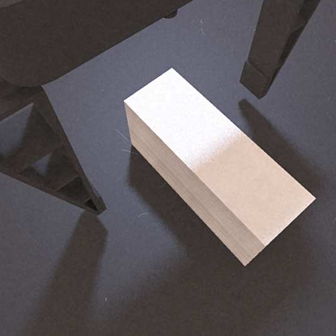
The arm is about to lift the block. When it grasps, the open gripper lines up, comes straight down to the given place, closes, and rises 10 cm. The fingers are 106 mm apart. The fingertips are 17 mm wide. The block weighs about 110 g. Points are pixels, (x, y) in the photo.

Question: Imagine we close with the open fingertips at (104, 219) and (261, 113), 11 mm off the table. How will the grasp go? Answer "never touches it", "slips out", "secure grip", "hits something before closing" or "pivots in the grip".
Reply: secure grip
